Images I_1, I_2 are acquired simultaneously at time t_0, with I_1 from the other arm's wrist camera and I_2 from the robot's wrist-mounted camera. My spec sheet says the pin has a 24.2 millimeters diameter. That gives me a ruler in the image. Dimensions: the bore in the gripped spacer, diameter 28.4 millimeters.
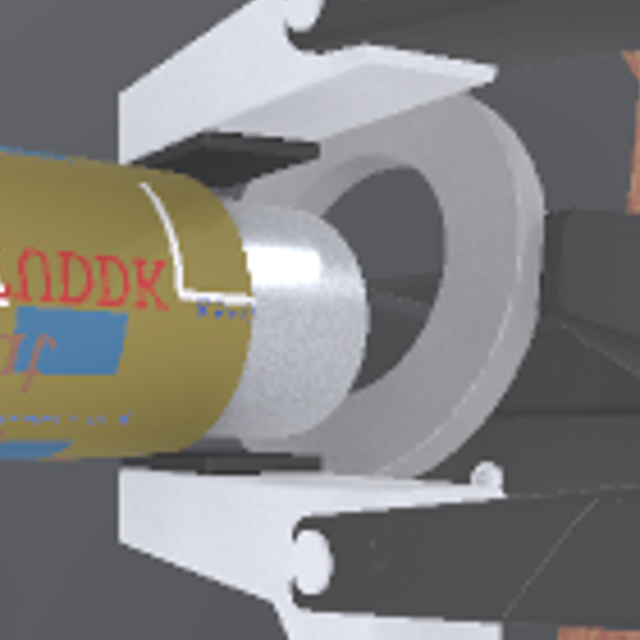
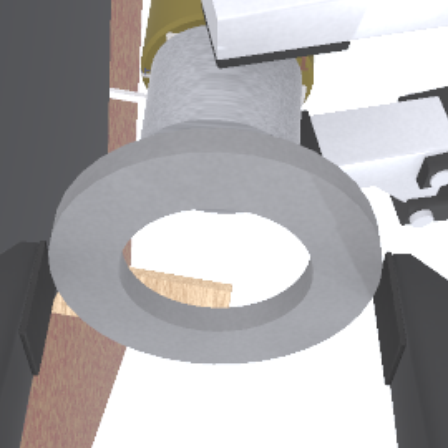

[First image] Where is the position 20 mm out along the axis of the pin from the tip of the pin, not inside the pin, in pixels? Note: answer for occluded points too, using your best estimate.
[397, 330]

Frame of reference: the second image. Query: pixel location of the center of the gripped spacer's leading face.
[216, 251]

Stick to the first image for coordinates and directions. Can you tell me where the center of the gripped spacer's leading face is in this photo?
[348, 273]

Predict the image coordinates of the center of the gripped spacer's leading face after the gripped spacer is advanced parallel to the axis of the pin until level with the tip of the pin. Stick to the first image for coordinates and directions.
[284, 265]

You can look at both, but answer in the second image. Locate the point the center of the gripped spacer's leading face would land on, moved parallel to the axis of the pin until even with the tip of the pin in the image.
[222, 193]

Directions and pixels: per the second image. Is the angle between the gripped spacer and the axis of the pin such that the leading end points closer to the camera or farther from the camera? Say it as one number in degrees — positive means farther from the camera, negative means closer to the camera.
12

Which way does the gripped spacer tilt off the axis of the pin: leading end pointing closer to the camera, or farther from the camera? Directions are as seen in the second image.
farther

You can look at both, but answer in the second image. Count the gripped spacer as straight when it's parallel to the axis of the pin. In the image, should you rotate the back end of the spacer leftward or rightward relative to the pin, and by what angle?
Leftward, 3°

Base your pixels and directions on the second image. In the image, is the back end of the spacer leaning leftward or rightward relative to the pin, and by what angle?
Rightward, 3°

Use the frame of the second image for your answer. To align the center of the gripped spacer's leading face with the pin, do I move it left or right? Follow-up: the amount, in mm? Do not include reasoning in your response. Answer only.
1.0 mm left

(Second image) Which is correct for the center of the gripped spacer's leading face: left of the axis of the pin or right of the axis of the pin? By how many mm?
1.0 mm right

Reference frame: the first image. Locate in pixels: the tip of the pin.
[280, 322]

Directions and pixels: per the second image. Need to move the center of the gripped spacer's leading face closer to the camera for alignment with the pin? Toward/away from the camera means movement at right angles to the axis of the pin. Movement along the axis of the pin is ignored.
yes

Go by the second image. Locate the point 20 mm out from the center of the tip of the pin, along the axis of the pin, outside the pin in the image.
[206, 291]

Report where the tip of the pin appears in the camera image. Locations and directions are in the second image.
[217, 171]
